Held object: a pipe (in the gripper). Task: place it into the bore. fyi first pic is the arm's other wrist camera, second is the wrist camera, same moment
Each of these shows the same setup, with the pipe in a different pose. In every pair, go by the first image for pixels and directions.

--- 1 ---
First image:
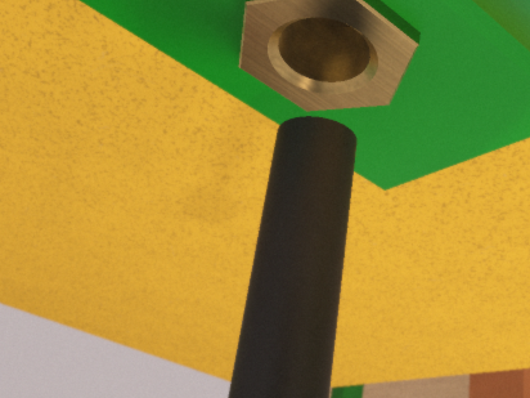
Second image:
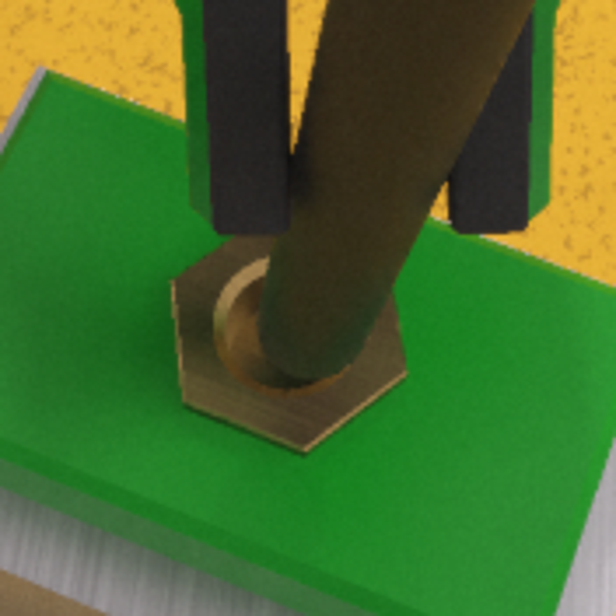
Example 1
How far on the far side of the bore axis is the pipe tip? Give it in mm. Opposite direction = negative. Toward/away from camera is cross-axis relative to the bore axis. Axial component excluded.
4.4
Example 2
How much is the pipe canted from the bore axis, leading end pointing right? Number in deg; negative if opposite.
-3
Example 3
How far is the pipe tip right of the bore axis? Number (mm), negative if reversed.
2.0
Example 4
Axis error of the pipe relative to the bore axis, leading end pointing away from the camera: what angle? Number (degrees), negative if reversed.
-4
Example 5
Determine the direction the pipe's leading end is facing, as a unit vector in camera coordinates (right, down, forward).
[0.16, -0.87, 0.47]
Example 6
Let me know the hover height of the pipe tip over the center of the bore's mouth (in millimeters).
12.3

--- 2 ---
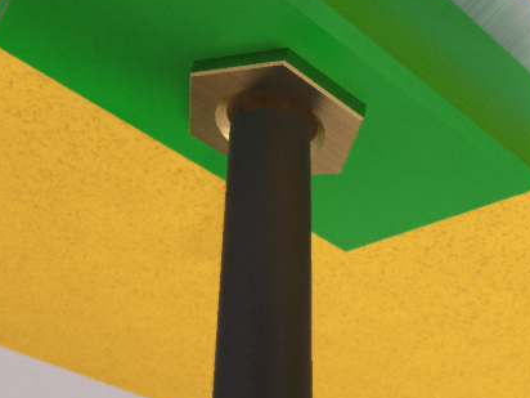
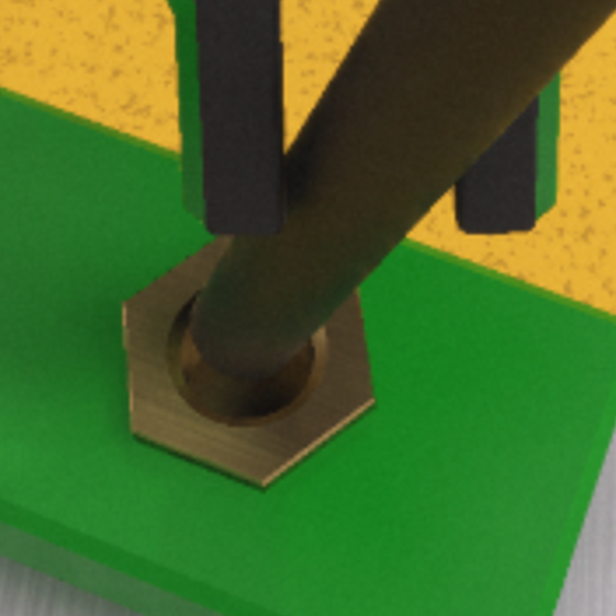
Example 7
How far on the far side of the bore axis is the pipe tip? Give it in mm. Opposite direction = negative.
-2.3
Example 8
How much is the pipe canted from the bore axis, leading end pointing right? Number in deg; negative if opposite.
-13
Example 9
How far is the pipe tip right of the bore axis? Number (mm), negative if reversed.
0.1
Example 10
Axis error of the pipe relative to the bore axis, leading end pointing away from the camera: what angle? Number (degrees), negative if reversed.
-7
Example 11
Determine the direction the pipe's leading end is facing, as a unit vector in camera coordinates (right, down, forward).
[0.02, -0.89, 0.45]
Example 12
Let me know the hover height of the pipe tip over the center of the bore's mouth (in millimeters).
1.8

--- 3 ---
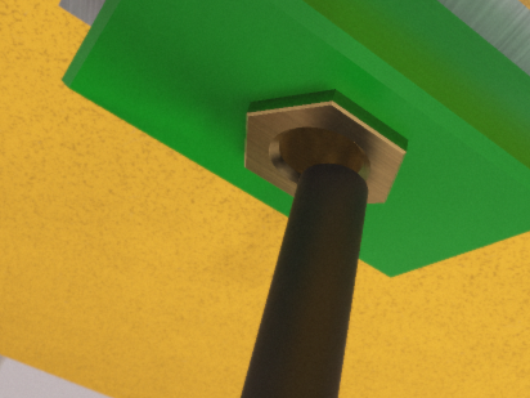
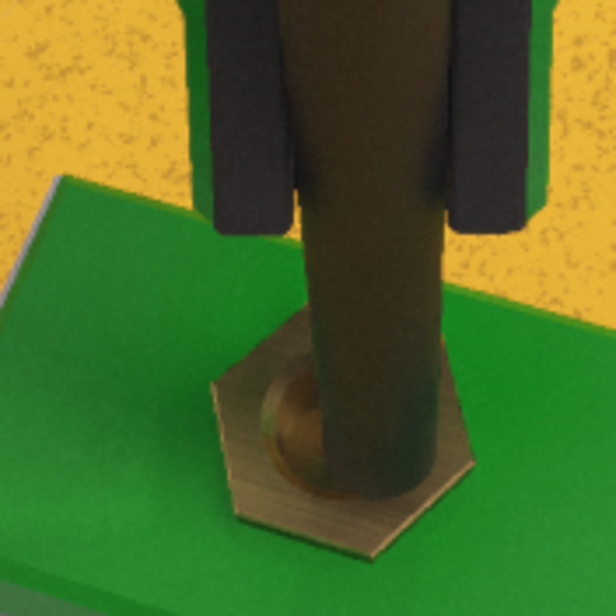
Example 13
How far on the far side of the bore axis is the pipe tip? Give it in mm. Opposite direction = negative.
4.3
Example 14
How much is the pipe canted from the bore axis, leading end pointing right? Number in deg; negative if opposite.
-1
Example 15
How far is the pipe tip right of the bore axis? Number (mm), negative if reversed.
3.5
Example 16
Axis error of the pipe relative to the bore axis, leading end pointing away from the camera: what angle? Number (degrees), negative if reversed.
8
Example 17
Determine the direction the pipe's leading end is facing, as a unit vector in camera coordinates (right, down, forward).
[0.22, -0.68, 0.70]
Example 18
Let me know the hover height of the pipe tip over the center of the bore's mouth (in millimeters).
1.9

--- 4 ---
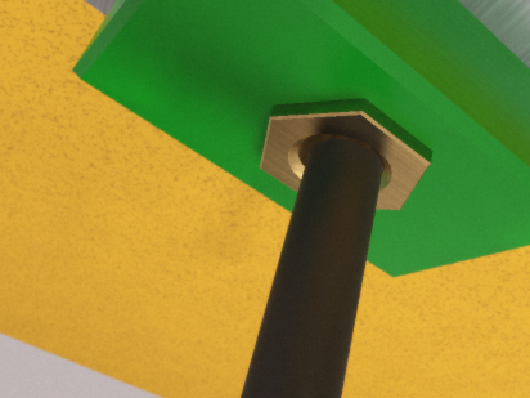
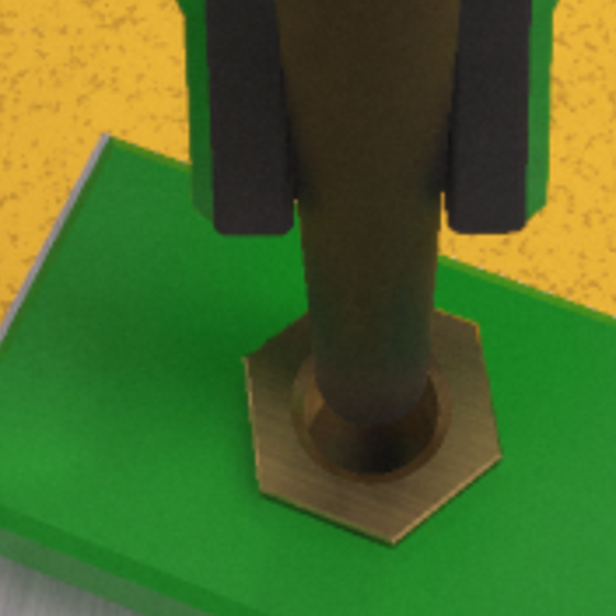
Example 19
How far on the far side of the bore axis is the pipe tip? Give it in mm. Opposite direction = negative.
-3.3
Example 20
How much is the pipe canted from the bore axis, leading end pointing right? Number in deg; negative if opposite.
0
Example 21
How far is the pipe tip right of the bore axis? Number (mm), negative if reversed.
0.8
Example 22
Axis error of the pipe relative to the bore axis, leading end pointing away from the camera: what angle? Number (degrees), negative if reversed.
0
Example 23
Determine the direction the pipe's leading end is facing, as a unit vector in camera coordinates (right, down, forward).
[0.25, -0.78, 0.57]
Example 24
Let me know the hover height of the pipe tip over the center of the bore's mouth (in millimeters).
1.2
